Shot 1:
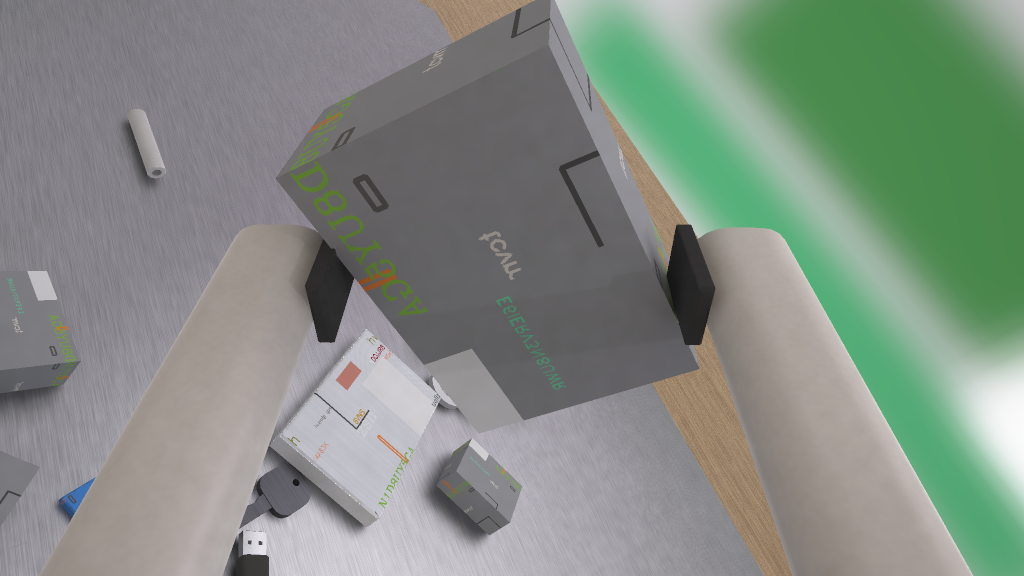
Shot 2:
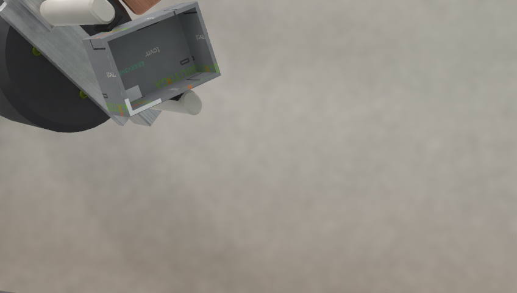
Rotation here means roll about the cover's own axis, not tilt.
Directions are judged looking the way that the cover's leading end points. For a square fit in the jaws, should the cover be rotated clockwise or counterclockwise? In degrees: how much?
27° clockwise

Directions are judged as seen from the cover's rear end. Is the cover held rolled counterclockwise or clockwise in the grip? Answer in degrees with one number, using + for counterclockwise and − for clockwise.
27

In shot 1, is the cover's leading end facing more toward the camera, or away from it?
away

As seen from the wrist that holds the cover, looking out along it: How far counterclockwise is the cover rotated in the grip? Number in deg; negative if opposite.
27
